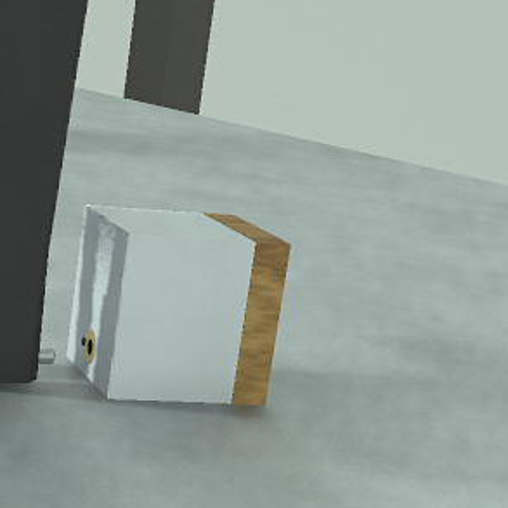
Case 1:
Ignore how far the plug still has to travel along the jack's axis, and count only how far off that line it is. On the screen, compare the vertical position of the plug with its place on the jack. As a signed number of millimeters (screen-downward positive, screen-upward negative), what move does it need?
-2.5 mm
